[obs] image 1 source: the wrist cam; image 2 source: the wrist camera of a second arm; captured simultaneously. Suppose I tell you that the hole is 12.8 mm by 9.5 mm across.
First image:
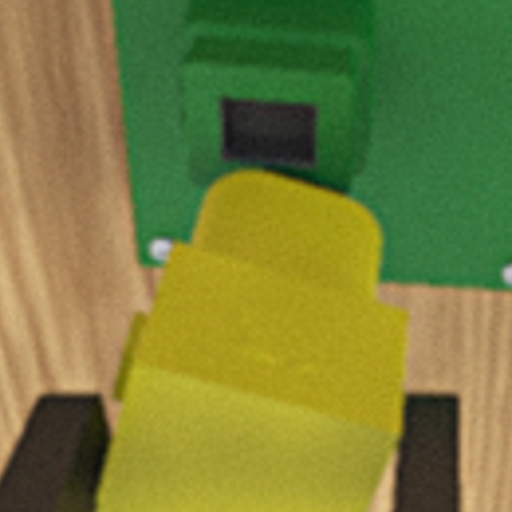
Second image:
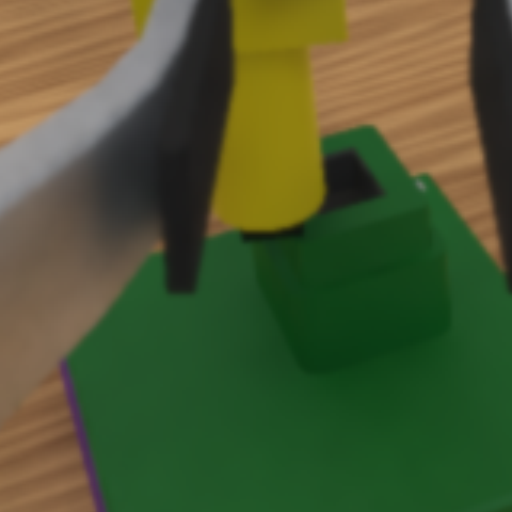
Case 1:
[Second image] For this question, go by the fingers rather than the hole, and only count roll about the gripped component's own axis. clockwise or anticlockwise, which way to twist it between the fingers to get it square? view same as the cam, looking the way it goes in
anticlockwise
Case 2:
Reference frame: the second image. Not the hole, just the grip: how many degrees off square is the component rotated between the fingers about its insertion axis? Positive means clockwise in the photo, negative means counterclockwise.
20°
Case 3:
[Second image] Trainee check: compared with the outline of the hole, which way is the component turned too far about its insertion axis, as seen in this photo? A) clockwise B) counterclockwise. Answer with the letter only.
A
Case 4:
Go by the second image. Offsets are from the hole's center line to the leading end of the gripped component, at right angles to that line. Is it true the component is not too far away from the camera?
Yes
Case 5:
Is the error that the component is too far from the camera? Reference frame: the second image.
No
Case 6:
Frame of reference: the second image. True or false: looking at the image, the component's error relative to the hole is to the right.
False
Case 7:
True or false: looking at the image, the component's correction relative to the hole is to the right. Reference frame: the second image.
True
